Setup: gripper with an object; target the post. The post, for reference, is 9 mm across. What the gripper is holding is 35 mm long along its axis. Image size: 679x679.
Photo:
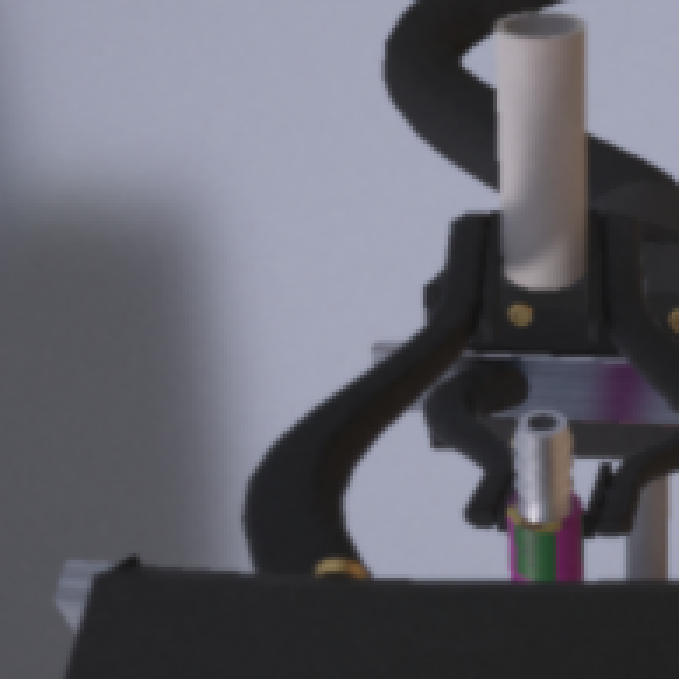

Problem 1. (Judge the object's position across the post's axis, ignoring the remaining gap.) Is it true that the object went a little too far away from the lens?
Yes

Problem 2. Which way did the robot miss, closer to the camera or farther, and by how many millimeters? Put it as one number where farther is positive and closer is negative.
+3.4 mm

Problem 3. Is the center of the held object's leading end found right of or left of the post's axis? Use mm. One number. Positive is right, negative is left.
+0.8
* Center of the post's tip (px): (542, 422)
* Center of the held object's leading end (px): (545, 269)
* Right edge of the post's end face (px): (566, 421)
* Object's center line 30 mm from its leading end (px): (541, 64)
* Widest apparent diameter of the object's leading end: 83 px
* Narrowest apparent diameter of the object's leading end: 41 px
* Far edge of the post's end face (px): (542, 408)
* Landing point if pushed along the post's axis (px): (548, 409)
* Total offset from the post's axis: 3.5 mm
